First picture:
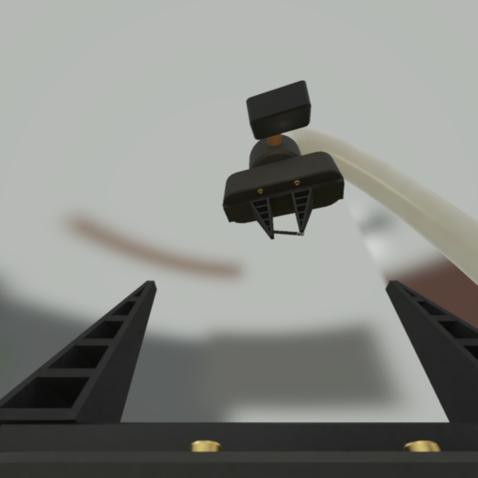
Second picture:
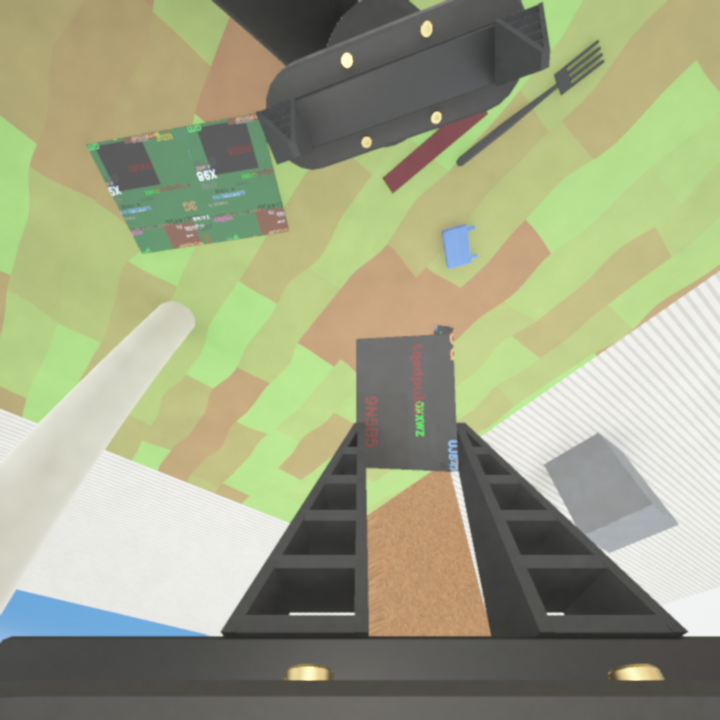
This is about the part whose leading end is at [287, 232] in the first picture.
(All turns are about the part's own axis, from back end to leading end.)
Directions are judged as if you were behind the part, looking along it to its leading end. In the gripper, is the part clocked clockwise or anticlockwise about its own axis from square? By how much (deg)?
anticlockwise, 15°
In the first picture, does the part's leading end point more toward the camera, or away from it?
toward
